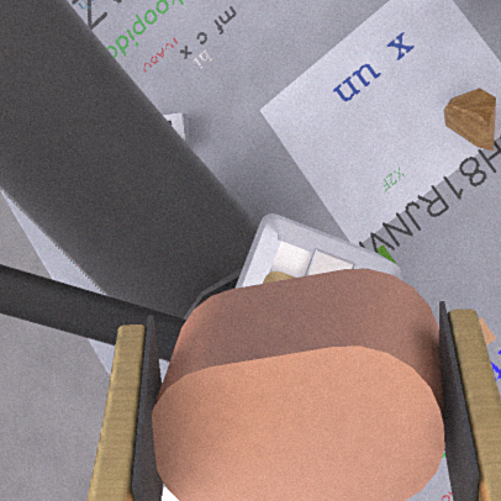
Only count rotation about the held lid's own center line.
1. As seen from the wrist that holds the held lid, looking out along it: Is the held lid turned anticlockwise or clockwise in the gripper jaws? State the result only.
Anticlockwise
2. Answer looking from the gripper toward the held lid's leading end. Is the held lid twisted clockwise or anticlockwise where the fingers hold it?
Anticlockwise
